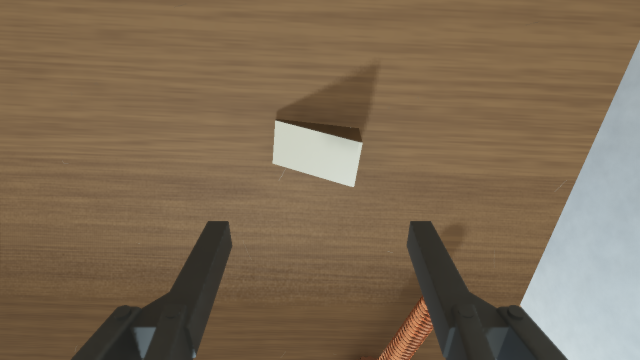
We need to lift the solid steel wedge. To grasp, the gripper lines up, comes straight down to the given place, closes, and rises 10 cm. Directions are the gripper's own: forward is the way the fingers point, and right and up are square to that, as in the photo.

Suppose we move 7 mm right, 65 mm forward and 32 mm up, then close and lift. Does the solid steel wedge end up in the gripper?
No.
